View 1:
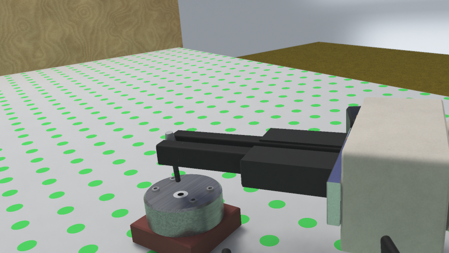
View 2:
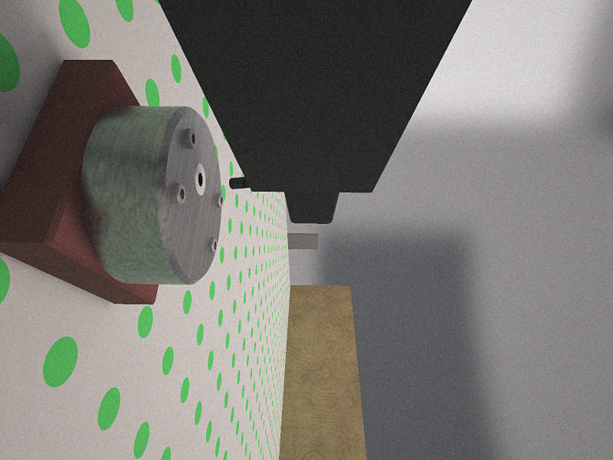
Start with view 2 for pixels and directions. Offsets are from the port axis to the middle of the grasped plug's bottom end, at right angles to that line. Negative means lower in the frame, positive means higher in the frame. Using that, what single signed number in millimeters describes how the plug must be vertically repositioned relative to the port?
+1.2 mm
